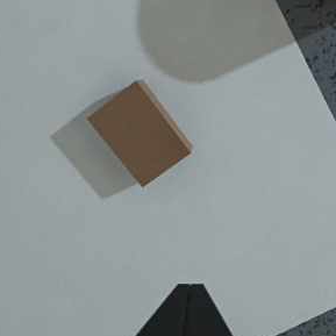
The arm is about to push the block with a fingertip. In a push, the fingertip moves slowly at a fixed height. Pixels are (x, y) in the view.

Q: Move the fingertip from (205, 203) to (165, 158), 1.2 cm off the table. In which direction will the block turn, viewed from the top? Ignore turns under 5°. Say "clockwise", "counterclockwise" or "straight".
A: straight
